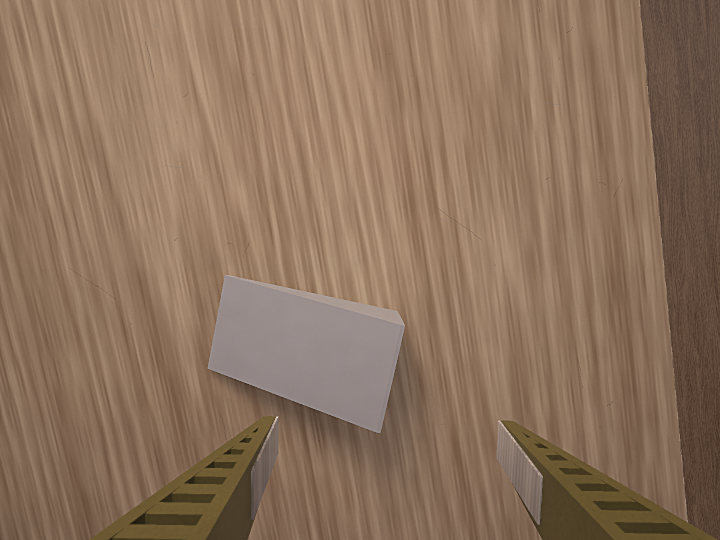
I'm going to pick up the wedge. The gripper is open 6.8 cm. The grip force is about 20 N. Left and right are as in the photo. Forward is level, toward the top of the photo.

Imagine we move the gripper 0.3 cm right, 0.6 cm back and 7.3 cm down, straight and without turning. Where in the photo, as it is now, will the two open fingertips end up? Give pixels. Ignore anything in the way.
[315, 370] and [449, 373]

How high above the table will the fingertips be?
3.4 cm

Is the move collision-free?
Yes

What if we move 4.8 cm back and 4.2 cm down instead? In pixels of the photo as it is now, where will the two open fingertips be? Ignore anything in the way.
[301, 489] and [458, 492]

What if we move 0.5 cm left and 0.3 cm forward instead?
[263, 425] and [482, 429]
